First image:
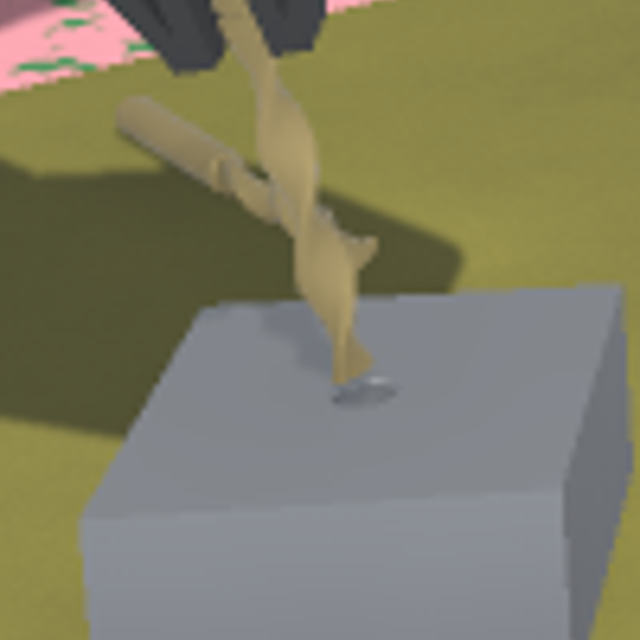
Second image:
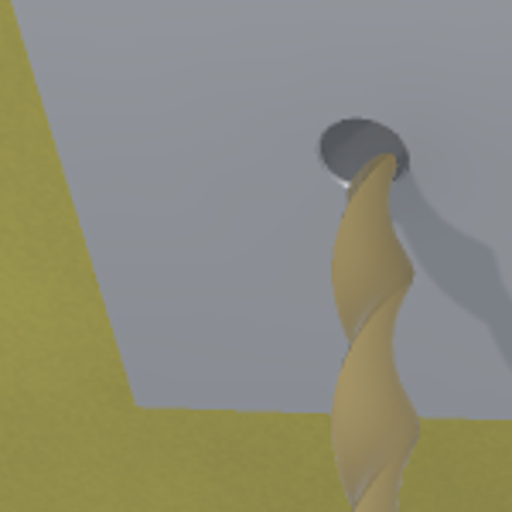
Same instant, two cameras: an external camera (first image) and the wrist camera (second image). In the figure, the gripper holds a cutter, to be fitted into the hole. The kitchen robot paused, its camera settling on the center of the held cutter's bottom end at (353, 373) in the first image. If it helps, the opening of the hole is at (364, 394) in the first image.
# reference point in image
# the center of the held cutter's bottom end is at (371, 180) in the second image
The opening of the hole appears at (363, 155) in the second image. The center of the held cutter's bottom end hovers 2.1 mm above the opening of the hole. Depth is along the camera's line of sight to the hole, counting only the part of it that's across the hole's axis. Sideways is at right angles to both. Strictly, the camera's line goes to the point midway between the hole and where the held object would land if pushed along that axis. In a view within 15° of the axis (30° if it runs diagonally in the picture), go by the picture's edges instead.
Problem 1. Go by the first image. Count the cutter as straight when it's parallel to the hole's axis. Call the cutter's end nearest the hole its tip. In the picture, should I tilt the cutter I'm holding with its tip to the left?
Yes

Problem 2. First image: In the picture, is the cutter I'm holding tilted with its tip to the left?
No
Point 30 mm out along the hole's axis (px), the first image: (341, 100)
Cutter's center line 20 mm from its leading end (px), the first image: (296, 182)
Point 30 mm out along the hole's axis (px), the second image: (265, 492)
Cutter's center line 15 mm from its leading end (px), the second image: (374, 340)
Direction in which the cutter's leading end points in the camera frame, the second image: [0.00, -0.72, 0.70]
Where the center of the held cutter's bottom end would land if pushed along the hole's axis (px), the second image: (377, 160)
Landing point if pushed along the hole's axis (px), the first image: (355, 393)

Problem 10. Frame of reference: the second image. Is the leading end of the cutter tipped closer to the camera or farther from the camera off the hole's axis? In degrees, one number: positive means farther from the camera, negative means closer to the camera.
3

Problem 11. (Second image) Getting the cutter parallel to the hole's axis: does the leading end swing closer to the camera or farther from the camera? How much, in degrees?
3 degrees closer

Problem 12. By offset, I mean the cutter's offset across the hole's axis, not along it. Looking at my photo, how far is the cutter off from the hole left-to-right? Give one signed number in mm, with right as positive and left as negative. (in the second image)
+1.0 mm

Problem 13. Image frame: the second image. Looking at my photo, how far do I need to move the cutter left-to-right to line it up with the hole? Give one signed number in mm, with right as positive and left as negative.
-1.0 mm
